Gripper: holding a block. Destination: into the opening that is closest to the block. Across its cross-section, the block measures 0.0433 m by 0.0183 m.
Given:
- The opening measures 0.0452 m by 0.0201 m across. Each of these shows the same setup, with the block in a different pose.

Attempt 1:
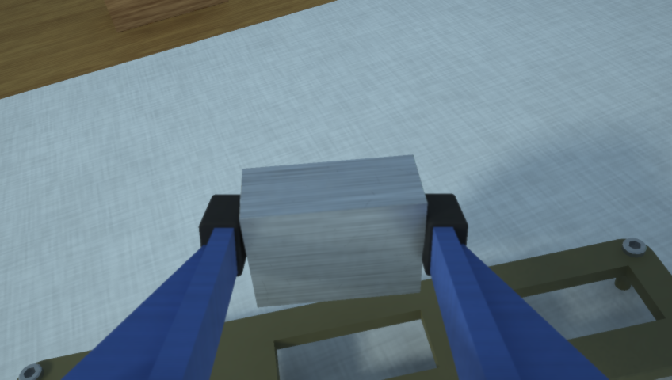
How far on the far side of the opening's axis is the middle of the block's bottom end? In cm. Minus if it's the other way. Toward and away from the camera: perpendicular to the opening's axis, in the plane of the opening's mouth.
1.1
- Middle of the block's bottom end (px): (336, 274)

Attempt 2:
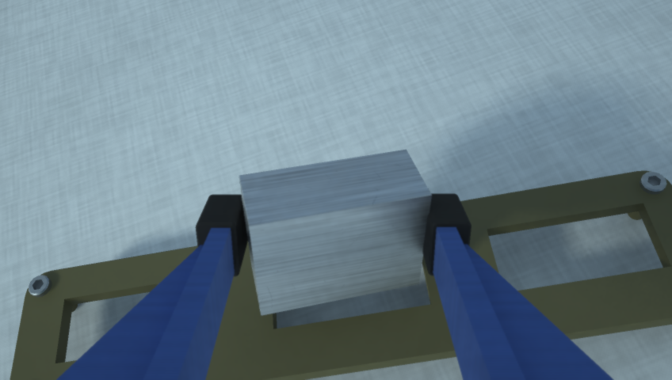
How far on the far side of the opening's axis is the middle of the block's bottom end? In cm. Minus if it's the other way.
0.0
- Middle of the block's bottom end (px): (333, 274)

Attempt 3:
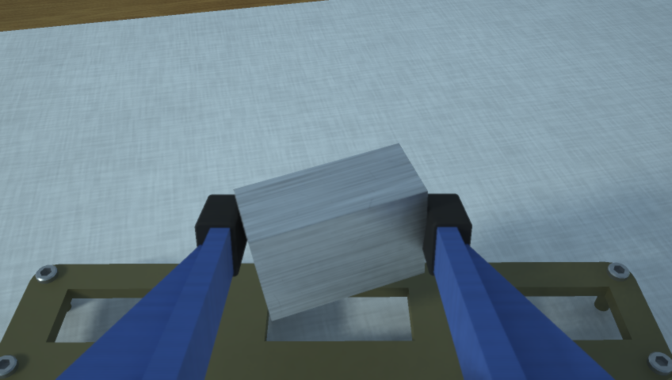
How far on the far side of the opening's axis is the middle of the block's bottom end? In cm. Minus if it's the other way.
-0.4
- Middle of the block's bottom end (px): (339, 270)

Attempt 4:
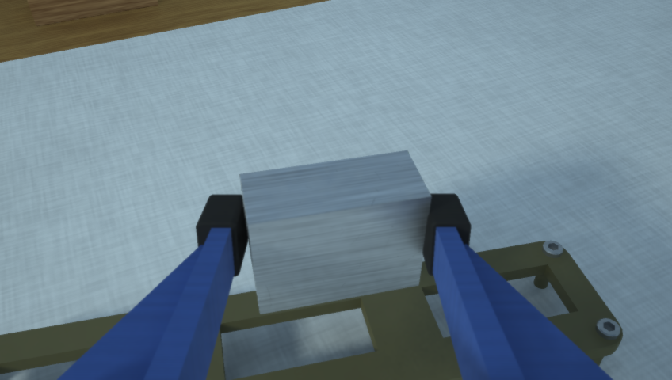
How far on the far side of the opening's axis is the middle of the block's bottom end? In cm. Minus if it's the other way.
0.2
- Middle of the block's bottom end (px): (333, 274)

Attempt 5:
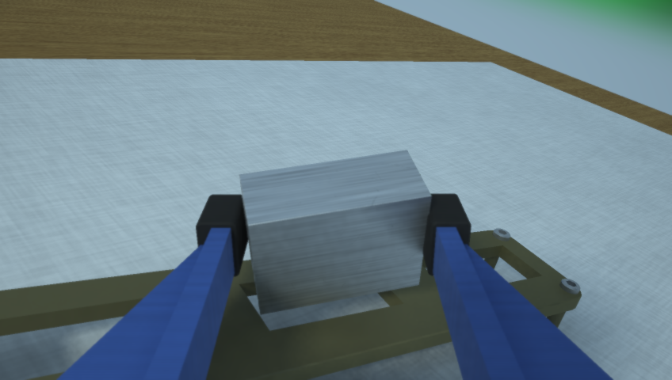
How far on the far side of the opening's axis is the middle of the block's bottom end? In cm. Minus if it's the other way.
-0.4
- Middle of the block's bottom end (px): (333, 274)

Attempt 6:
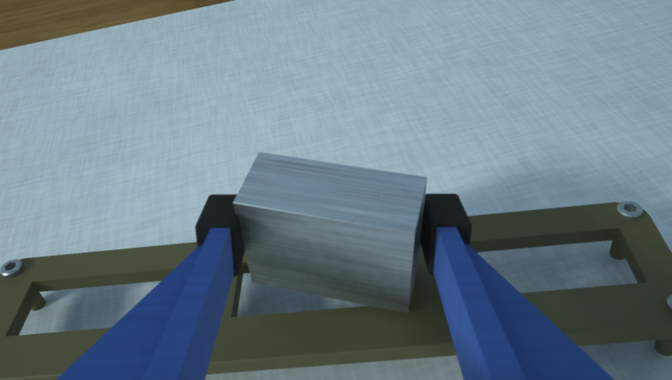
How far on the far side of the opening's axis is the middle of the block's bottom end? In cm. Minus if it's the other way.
-0.1
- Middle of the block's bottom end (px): (336, 271)

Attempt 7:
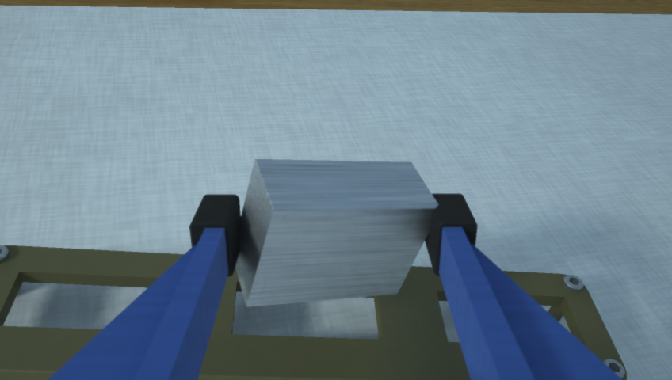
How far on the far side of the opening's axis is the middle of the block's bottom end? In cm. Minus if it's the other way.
-0.7
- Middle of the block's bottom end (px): (315, 274)

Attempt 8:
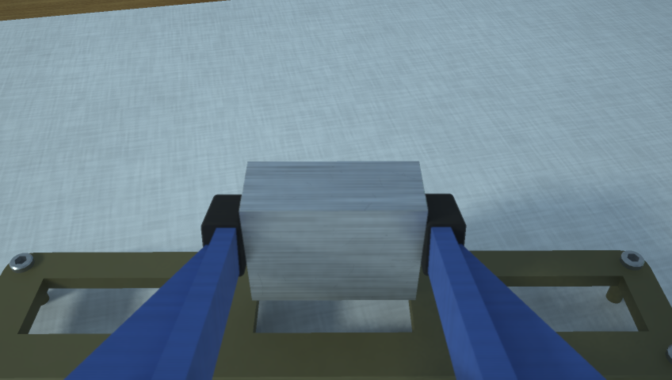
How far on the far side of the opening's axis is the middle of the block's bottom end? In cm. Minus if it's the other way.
0.0
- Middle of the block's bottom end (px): (333, 274)
